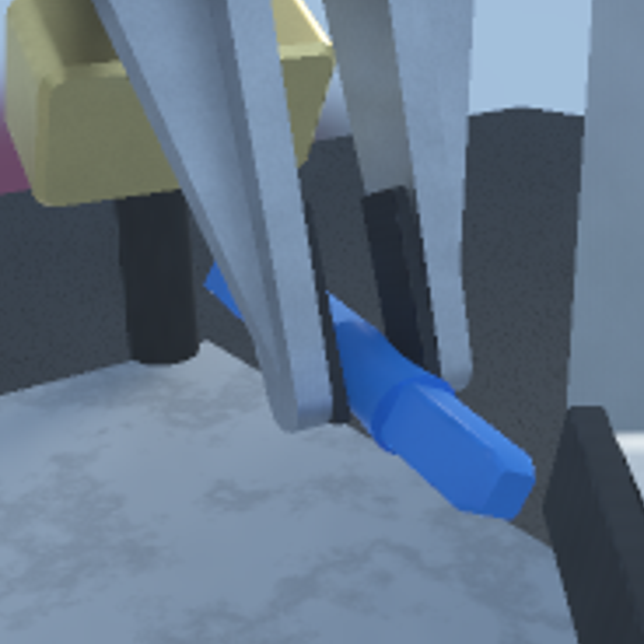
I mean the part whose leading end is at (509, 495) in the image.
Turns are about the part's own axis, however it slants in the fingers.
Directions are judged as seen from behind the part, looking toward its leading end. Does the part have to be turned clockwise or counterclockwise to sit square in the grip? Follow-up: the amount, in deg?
Clockwise, 27°

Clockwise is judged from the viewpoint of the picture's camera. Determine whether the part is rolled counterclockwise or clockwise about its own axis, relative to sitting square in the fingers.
Clockwise
